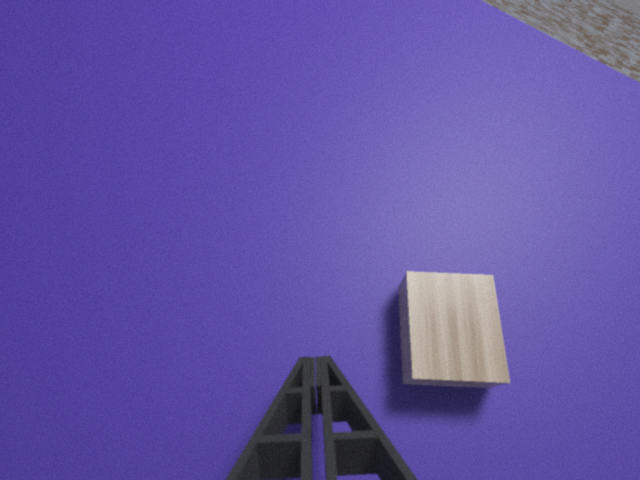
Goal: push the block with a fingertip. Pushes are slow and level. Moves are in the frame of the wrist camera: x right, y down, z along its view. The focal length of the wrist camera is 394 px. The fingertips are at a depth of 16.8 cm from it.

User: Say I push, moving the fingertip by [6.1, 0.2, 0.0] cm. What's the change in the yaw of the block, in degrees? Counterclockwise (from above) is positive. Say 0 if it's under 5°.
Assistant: 39
